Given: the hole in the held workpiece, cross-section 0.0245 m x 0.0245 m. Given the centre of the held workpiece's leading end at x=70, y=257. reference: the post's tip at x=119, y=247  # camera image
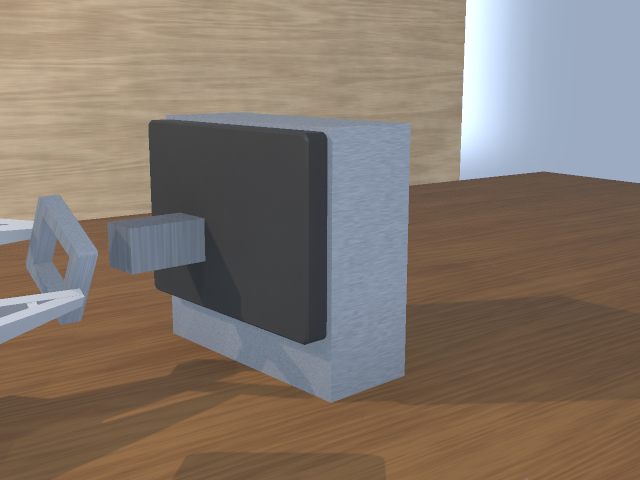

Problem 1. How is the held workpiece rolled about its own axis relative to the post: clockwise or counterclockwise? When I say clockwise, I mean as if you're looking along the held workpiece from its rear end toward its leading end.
Clockwise
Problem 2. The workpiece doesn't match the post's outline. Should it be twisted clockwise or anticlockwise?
anticlockwise
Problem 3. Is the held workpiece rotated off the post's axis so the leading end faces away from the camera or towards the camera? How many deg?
0°
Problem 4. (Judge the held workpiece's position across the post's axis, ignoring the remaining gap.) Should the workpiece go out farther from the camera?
No
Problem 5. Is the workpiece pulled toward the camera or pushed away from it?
pushed
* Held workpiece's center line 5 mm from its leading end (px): x=57, y=259
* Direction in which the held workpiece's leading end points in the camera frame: [0.74, -0.13, 0.66]
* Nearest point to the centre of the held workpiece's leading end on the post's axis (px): x=78, y=254
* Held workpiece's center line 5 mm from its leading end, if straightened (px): x=57, y=259
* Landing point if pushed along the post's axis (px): x=110, y=251
